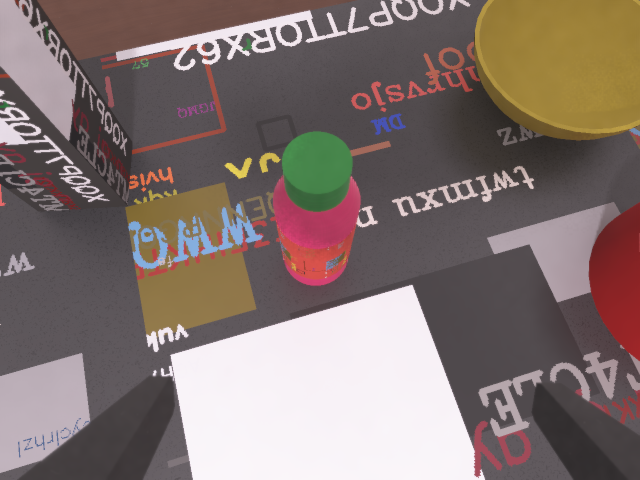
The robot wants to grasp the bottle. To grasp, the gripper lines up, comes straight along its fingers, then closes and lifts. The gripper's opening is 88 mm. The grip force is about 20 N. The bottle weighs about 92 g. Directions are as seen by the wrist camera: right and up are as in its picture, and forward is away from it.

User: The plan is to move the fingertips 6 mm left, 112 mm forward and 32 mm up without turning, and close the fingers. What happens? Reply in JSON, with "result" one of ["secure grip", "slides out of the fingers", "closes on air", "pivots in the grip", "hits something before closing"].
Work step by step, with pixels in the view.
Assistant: Open fingertips: (233, 249) and (414, 253)
Their height above the table: 63 mm
Way in: clear.
The fingers overlap it by 9 mm from their tips.
They meet a corner or a slope.
That's too steep for friction to hold.
Answer: {"result": "slides out of the fingers"}

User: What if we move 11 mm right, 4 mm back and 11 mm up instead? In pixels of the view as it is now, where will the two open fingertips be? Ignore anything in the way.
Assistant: (215, 351) and (588, 358)

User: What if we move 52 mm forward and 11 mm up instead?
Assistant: (220, 313) and (466, 317)

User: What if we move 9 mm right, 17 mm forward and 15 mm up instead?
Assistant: (224, 319) and (537, 325)

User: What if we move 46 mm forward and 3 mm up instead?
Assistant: (216, 337) and (471, 342)

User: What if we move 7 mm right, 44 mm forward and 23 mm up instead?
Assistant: (236, 281) and (495, 286)
